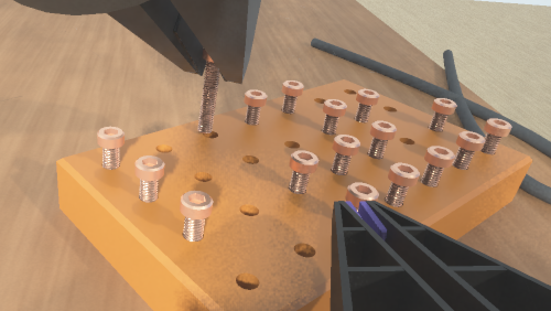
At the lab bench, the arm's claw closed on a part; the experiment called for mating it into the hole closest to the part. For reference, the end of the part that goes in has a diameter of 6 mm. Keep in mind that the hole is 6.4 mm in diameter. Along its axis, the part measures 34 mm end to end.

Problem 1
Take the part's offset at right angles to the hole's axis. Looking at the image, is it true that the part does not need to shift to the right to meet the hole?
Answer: No
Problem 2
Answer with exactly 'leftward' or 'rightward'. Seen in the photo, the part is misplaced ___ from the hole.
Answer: leftward
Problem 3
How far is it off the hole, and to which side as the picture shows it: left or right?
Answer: 2.6 mm to the left
